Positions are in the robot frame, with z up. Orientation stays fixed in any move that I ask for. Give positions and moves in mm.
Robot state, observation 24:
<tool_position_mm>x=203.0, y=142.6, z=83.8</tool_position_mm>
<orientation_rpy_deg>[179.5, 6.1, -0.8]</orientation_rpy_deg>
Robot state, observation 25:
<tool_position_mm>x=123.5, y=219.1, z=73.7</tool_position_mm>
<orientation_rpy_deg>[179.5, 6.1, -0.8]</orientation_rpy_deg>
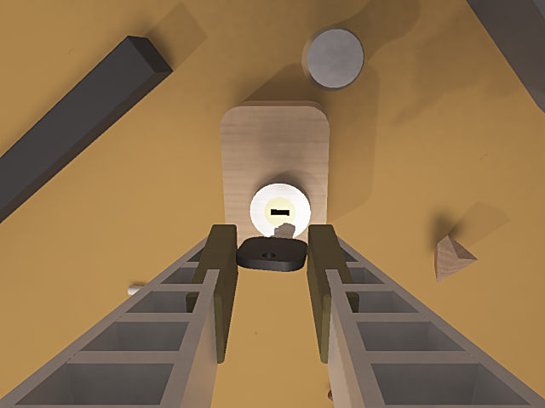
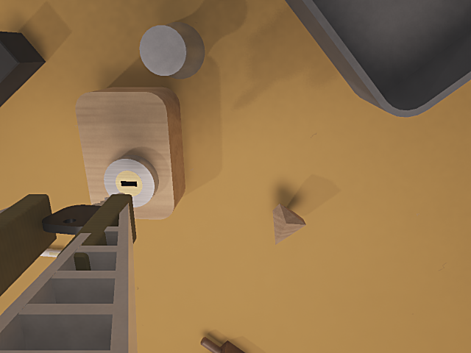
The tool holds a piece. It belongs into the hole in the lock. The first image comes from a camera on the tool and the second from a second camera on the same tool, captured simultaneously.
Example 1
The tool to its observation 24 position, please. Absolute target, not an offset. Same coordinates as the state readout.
x=203.0, y=142.6, z=83.8
